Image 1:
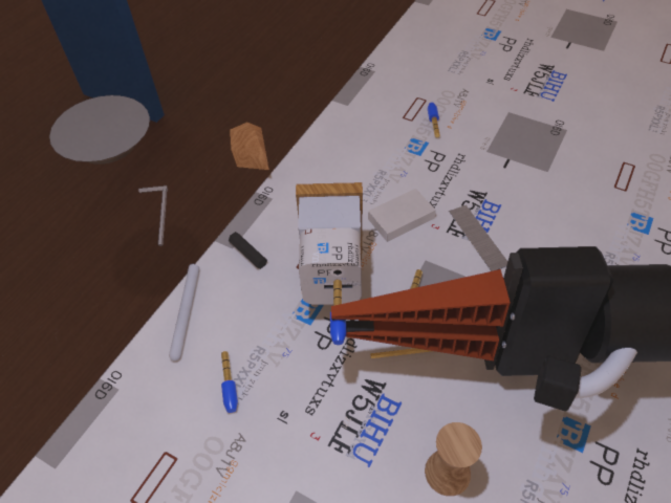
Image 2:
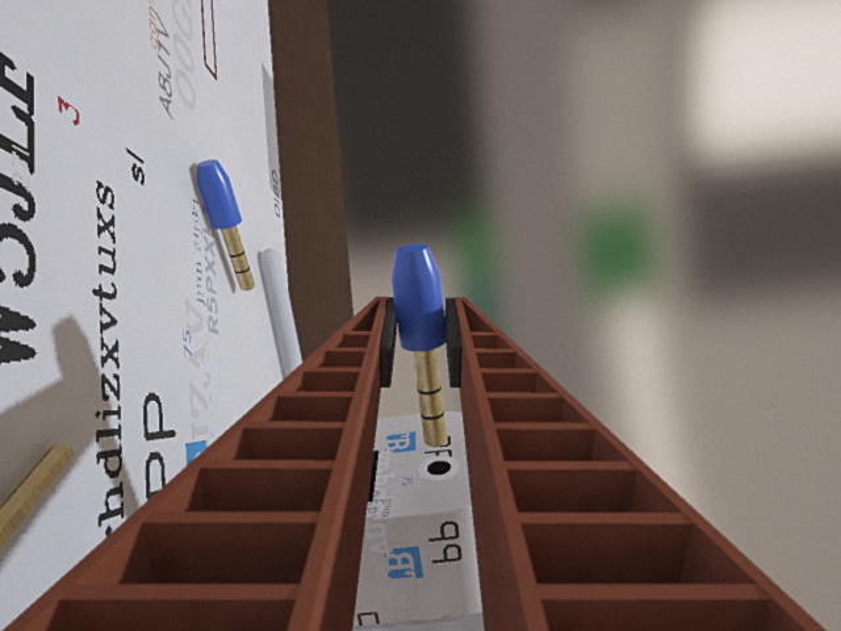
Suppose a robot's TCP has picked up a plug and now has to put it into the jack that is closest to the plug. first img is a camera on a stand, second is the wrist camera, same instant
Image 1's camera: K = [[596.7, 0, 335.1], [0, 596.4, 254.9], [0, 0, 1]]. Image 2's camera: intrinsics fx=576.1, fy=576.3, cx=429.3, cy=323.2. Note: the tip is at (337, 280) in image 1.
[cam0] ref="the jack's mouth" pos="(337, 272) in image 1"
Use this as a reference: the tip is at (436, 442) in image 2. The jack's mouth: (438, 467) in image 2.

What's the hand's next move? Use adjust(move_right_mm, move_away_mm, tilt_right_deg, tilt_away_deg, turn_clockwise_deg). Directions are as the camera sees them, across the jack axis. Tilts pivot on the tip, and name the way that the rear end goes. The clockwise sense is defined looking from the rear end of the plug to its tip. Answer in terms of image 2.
adjust(-0.1, -0.1, 0, 0, 0)
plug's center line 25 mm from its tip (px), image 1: (337, 308)
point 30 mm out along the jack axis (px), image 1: (338, 304)
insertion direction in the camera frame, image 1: [-0.01, -0.80, 0.60]
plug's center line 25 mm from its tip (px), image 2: (425, 359)
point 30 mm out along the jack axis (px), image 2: (426, 370)
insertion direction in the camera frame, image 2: [0.11, 0.92, 0.37]
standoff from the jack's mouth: 8 mm
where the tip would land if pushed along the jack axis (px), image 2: (439, 467)
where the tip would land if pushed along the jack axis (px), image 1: (337, 272)
